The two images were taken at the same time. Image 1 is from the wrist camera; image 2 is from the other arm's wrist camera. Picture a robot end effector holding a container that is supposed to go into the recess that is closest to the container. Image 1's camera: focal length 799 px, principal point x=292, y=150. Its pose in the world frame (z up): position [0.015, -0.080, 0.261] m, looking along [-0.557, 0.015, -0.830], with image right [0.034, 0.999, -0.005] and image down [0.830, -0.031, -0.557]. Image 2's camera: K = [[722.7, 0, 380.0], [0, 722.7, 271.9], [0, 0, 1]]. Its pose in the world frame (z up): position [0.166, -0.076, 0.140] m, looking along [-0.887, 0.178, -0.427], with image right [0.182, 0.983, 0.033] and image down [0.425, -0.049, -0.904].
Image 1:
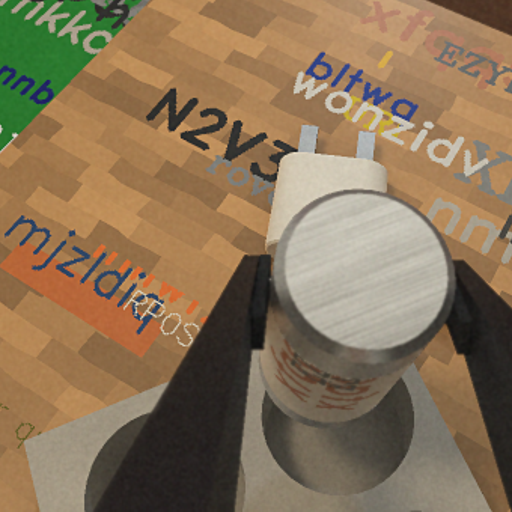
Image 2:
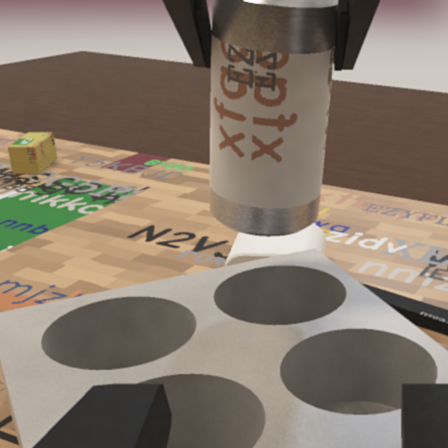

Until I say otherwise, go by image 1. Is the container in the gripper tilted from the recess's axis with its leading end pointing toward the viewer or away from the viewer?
Away
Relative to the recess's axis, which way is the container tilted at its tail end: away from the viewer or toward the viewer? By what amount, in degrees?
4 degrees toward
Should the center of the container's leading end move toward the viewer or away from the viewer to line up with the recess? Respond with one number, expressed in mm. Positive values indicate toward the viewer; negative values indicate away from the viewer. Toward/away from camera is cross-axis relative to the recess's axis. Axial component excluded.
+6.0
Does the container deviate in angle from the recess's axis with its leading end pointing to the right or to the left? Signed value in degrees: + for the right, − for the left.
-5
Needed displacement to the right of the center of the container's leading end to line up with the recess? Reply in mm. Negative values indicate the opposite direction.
+5.3
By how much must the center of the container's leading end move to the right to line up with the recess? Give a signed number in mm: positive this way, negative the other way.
+5.3
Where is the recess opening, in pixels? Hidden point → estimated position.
x=337, y=413
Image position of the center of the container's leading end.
x=324, y=361
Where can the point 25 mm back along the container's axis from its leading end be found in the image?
x=336, y=334
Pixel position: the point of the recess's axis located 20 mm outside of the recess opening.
x=340, y=392
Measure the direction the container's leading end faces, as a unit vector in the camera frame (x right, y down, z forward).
[-0.08, 0.48, 0.87]
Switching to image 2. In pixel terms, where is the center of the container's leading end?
x=264, y=214
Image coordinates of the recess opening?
x=280, y=292
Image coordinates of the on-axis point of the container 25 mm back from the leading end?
x=268, y=141
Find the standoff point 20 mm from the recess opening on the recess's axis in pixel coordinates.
x=279, y=236
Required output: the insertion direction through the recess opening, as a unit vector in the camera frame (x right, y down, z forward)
[-0.03, 0.90, 0.43]
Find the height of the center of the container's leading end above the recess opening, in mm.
25.1
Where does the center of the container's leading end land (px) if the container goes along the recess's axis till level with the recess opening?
x=267, y=284
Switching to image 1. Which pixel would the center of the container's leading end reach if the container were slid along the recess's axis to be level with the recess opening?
x=321, y=390
